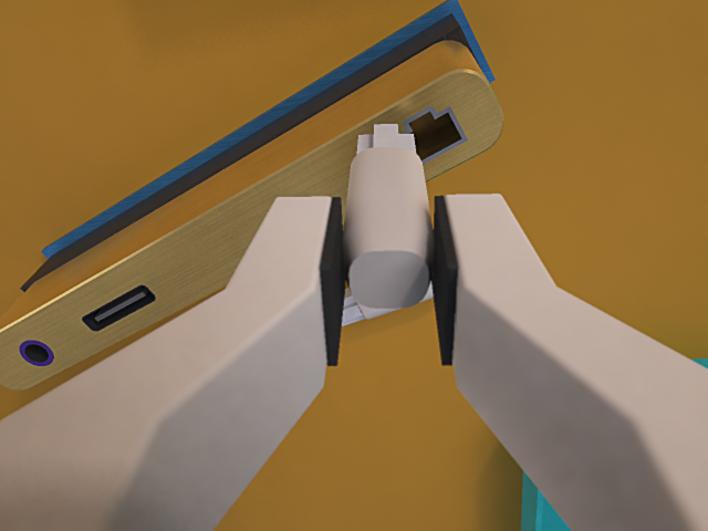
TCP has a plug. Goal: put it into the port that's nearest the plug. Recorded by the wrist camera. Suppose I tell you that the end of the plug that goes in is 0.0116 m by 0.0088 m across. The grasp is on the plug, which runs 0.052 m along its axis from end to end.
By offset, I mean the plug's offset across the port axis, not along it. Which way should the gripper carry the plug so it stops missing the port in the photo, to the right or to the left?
It should carry it to the right.

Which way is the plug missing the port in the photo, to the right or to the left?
It's missing it to the left.

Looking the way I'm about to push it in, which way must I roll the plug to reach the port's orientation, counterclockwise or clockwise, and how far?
Counterclockwise, 29°.

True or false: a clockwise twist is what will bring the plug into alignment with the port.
False

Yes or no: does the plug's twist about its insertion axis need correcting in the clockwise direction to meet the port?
No

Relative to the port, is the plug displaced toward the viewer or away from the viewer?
Toward the viewer

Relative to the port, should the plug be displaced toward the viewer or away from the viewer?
Away from the viewer
